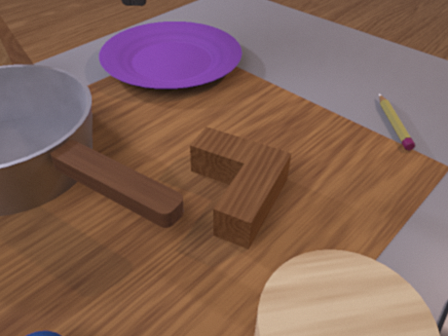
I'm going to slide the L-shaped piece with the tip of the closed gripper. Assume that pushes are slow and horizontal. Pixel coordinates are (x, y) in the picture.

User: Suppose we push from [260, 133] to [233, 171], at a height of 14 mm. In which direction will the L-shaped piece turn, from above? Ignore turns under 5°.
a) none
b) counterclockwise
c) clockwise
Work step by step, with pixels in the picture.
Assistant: In the picture, it goes mostly down.
The center of mass is at [242, 178].
The push's line passes left of the center of mass.
Pushing down, left of the center of mass, turns it counterclockwise.
Answer: b
